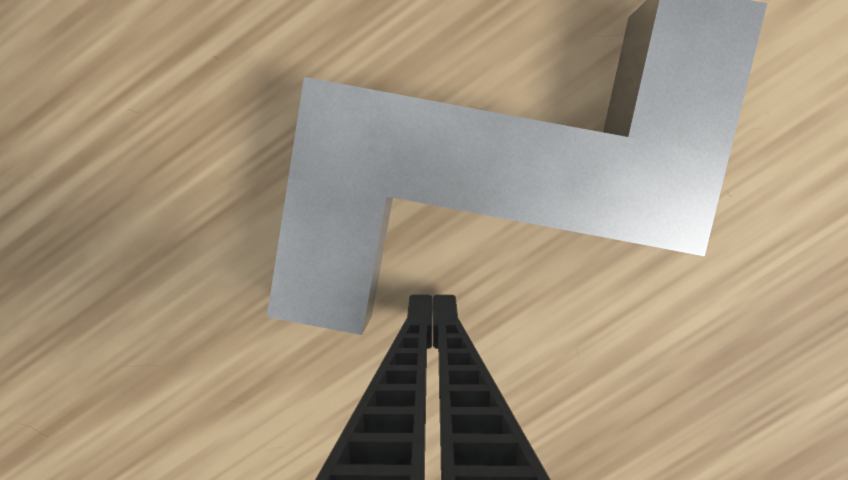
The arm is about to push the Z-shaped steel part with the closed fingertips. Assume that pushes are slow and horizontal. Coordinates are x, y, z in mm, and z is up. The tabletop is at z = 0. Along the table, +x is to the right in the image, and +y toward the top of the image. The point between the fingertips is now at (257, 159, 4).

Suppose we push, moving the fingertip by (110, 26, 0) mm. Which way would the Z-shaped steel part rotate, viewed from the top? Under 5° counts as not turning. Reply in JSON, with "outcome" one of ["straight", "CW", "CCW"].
{"outcome": "straight"}

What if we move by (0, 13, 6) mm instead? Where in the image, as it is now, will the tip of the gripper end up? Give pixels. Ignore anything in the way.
(432, 272)
